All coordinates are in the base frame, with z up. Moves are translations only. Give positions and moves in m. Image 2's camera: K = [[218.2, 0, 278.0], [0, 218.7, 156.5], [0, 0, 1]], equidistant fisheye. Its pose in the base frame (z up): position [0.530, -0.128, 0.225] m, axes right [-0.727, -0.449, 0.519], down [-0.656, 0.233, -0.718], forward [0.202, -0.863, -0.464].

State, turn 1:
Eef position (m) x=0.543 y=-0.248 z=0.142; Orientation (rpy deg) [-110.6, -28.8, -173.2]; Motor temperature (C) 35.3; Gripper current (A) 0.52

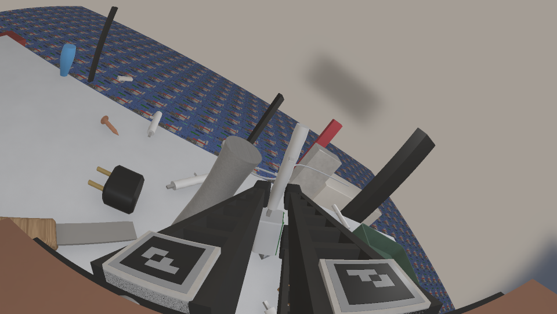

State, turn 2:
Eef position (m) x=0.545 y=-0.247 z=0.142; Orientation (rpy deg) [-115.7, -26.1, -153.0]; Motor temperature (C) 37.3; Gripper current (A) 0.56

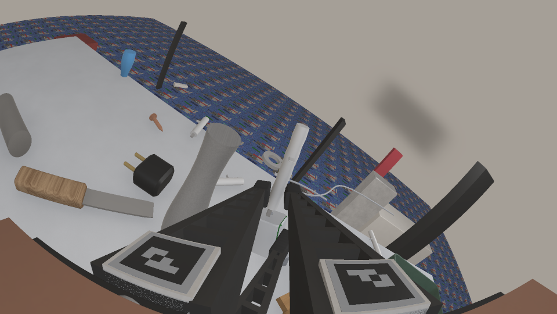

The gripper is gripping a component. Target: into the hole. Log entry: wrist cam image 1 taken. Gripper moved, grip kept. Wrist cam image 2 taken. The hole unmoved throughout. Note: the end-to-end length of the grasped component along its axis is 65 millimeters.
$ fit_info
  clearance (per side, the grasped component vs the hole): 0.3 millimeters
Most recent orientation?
[-115.7, -26.1, -153.0]
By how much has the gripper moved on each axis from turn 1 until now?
x=0.002 y=0.001 z=0.000
